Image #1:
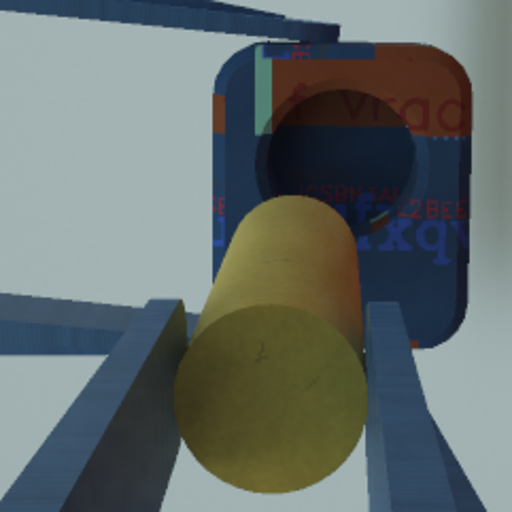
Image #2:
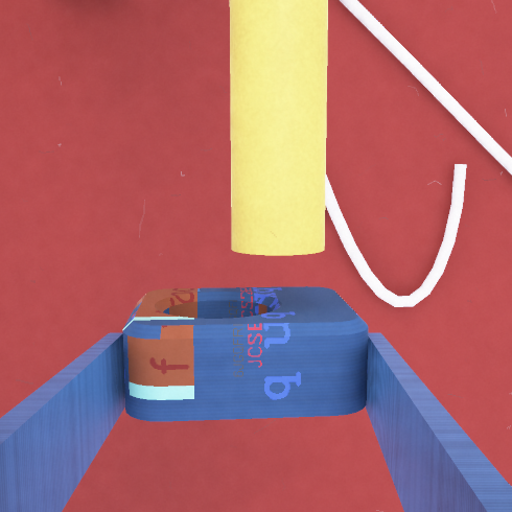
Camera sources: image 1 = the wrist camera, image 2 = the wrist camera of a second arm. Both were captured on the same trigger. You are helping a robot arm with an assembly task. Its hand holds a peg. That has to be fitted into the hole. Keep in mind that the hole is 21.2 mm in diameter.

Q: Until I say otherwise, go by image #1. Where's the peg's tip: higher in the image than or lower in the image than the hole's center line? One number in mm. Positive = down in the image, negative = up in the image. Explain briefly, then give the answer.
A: Tip at [293, 258], hole at [342, 166]
Gap along the axis ≈ 11.3 mm
Pushed straight in, it lands at [296, 242]
Its miss has a component of 76.3 px down in the image
Scale that way ≈ 7.11 px/mm
Offset = 76.3 / 7.11 = 10.7 mm
So: 10.7
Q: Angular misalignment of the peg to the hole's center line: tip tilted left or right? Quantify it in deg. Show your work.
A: Tip at [293, 258]
50 mm back along its center line: [276, 365]
If it were straight, that would be at [276, 365]
The difference has a component of 0.0 px left
At about 10.64 px/mm, that's 0.0 / 10.64 = 0.0 mm
Its rear end leans asin(0.0 / 50) = 0° that way
So: 0 degrees
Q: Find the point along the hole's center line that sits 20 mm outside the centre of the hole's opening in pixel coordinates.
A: [343, 187]
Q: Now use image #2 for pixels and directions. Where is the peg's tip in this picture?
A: [278, 249]
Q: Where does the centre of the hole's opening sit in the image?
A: [218, 303]
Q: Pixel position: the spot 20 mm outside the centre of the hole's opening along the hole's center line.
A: [217, 198]
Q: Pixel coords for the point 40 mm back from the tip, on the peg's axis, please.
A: [278, 17]
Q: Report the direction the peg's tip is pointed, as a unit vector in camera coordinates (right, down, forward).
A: [0.00, 0.99, 0.16]
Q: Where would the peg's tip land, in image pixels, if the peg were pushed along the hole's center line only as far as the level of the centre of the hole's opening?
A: [277, 310]
